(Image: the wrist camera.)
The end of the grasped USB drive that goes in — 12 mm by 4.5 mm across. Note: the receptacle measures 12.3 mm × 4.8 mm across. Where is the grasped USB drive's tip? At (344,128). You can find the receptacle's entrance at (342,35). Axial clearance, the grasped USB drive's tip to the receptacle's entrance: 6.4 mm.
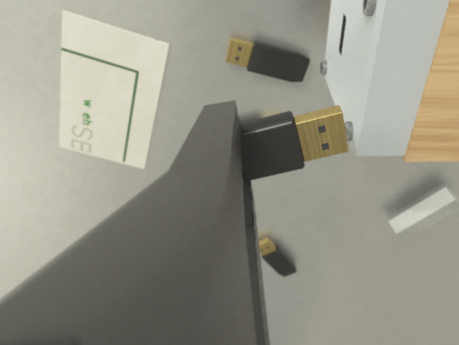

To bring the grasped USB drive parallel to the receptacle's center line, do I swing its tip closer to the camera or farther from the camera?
farther

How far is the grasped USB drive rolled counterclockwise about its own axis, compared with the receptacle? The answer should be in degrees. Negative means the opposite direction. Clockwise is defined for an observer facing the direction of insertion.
3

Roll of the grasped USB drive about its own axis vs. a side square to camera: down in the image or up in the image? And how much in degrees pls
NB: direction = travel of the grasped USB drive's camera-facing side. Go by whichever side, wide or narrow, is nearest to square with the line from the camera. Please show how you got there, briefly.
Across its tip, its midline runs from (340,108) to (347,147)
Square to the camera, that would run from (339,105) to (349,151)
So it's rolled about 30° down in the image
Answer: down, 30°

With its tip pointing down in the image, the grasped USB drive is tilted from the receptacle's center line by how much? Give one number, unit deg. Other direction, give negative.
-14

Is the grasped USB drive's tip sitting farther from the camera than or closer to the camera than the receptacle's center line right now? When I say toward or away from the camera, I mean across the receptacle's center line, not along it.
closer

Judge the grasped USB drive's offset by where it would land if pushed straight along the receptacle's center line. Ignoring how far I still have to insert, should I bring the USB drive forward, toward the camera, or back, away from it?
I should bring it back.
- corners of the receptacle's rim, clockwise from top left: (343,13), (346,17), (341,55), (338,50)
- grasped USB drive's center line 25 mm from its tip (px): (251,151)
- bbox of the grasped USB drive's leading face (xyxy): [339, 104, 349, 152]
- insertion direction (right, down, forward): [1.00, -0.01, -0.04]
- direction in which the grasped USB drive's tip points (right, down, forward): [0.96, -0.22, -0.18]
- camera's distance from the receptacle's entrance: 13.8 cm
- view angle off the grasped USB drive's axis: 84°
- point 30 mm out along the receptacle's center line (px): (253,37)
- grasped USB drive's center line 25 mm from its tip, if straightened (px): (248,129)
